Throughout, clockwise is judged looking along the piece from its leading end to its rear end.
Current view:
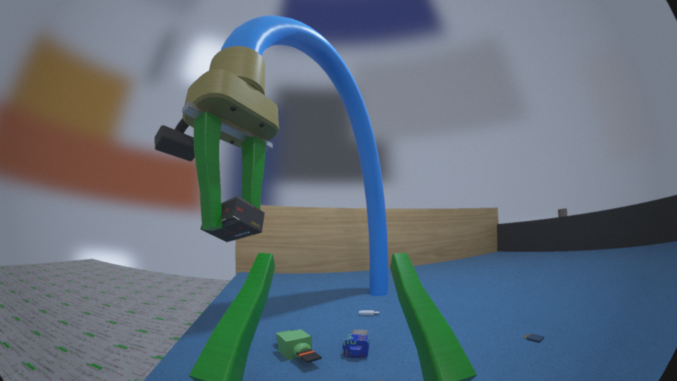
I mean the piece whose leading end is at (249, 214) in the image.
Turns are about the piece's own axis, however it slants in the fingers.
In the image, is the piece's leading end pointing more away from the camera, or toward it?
Toward
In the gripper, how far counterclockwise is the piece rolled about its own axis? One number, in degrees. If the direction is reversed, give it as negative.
-19.7
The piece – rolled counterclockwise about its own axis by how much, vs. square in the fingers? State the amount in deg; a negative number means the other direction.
-19.7
